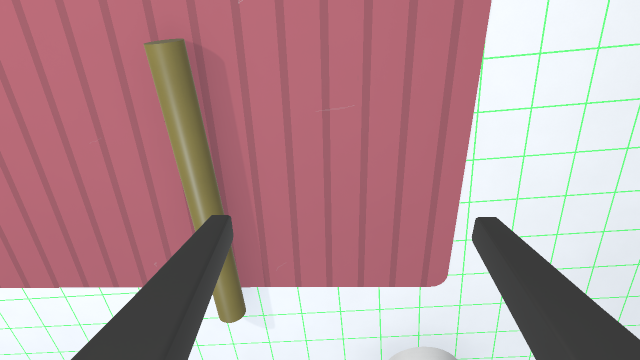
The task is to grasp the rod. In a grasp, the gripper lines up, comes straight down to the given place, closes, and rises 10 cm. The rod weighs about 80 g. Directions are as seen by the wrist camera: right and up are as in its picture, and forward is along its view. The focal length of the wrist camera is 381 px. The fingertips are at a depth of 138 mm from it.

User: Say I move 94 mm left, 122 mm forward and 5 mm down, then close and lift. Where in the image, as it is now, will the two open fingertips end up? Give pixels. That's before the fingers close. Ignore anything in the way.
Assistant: (136, 211) and (262, 212)

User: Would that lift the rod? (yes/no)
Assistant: no

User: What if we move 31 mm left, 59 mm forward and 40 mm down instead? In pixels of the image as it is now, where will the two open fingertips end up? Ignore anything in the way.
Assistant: (198, 289) and (367, 291)

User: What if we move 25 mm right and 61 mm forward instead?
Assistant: (305, 212) and (473, 213)

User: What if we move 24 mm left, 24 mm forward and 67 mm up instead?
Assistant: (188, 62) and (393, 61)
